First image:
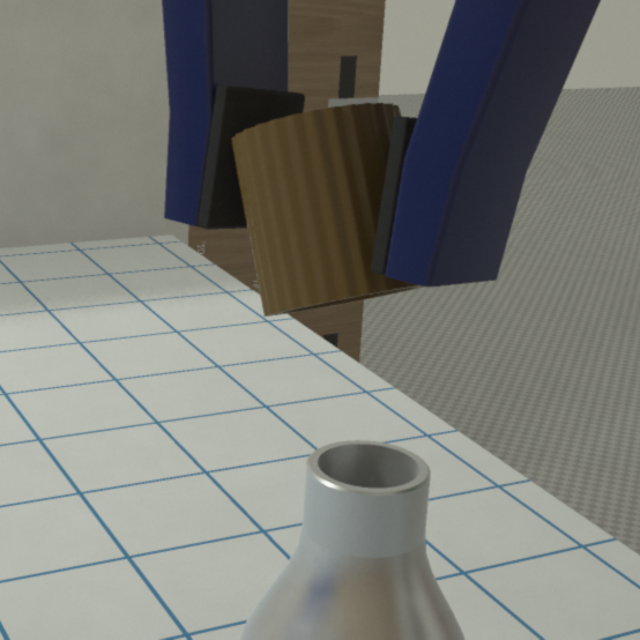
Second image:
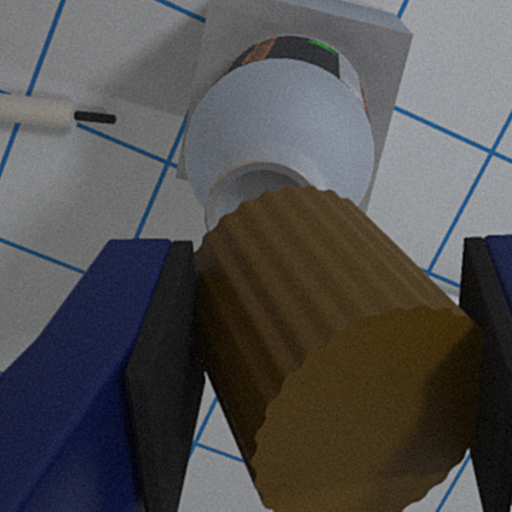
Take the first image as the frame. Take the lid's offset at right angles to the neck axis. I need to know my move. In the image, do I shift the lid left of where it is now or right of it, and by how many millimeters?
Right of it, 4.8 mm
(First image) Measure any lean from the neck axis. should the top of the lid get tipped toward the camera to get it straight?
yes
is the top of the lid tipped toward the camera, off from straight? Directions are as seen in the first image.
no
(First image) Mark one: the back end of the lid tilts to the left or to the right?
left
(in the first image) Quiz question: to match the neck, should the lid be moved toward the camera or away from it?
Toward it
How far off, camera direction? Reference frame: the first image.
1.7 mm too far from the camera.
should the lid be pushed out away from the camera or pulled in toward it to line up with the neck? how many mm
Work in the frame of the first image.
pulled in toward the camera, 1.7 mm
